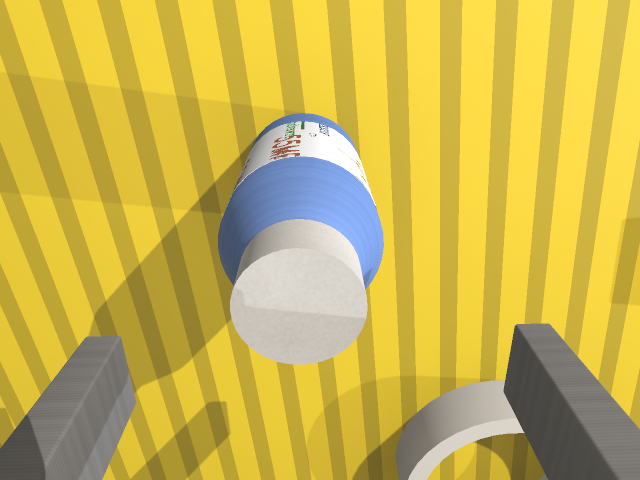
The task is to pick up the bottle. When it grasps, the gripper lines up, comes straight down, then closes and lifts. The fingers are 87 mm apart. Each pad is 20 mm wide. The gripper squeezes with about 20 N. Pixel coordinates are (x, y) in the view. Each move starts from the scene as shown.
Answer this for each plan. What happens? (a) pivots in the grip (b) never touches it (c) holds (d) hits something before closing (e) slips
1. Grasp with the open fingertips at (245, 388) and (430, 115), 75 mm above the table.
c
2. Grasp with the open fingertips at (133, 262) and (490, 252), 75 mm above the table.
c
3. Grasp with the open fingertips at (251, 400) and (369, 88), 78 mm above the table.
c
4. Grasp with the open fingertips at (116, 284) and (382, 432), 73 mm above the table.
b
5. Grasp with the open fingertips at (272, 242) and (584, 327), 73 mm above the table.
d
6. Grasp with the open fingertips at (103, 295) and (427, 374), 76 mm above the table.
e
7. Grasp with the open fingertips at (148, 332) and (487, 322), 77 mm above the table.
e
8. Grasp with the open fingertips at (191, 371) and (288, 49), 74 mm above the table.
e
